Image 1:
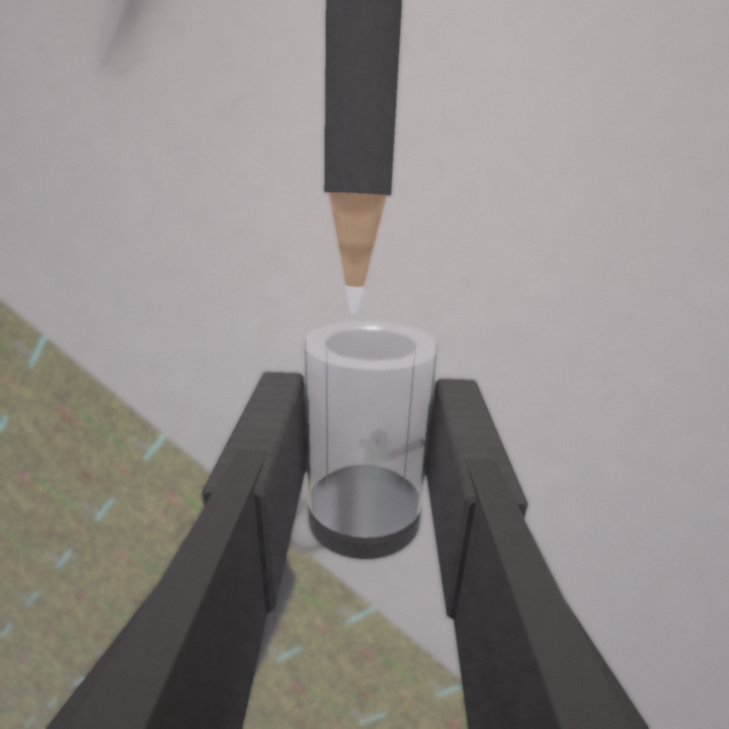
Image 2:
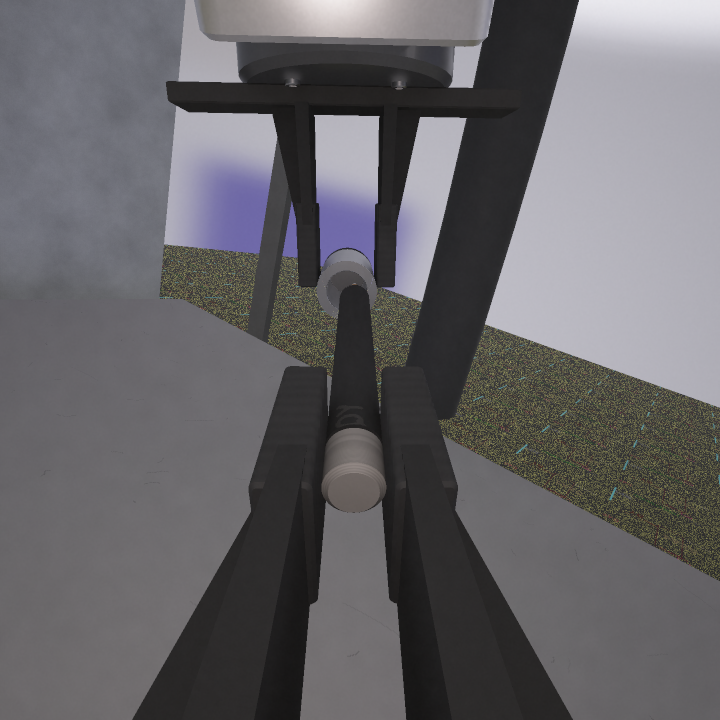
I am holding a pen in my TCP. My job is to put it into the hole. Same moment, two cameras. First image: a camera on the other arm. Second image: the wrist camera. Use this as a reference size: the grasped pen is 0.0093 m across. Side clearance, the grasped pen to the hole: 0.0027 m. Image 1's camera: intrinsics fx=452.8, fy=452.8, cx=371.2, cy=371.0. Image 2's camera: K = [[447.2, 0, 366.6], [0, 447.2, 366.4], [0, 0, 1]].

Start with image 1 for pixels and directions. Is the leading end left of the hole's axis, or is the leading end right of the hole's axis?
left
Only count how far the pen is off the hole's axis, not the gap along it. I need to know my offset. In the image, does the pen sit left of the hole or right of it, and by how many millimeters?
Left of it, 3 mm
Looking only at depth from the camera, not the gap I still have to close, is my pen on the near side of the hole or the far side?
It's on the near side.
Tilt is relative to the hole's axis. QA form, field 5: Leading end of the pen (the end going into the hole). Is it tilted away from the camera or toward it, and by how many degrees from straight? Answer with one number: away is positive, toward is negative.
-5°
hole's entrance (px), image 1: [371, 342]
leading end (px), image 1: [353, 313]
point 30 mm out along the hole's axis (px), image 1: [379, 134]
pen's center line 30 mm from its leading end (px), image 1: [361, 81]
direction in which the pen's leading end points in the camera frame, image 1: [-0.05, 0.94, 0.34]
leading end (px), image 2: [354, 284]
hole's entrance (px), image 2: [346, 291]
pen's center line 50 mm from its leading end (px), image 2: [354, 341]
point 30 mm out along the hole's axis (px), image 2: [345, 313]
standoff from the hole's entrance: 6 mm
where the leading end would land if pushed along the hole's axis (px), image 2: [354, 280]
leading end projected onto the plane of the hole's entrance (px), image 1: [353, 350]
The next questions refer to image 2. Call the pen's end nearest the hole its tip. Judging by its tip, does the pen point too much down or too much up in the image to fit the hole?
up
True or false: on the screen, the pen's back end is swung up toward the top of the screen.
False
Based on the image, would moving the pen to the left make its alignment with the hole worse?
No
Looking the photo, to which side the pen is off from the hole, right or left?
Right
